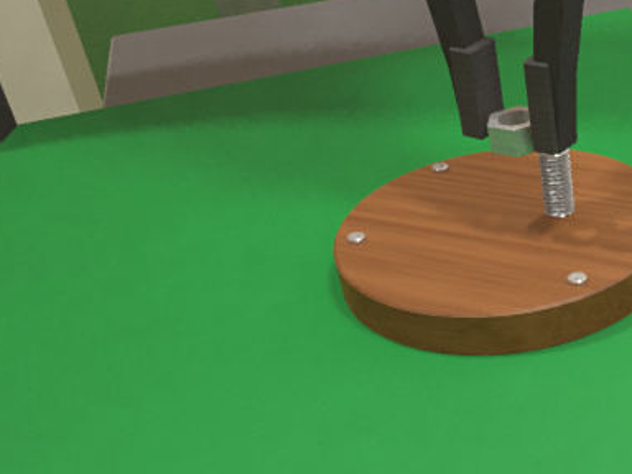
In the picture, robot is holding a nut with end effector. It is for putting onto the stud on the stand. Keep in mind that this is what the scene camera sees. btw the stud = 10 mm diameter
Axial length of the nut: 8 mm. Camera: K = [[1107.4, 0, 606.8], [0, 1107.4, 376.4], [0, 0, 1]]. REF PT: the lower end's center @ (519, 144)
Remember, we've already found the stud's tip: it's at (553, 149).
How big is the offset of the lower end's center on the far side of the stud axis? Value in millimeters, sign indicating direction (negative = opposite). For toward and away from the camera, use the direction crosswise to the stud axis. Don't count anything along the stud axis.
-14.7

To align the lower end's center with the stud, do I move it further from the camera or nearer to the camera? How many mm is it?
further, 14.7 mm
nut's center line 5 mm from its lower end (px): (517, 129)
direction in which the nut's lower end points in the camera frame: [0.09, 0.81, 0.58]
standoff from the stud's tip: 9.4 mm
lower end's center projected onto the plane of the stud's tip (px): (523, 173)
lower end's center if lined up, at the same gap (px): (550, 121)
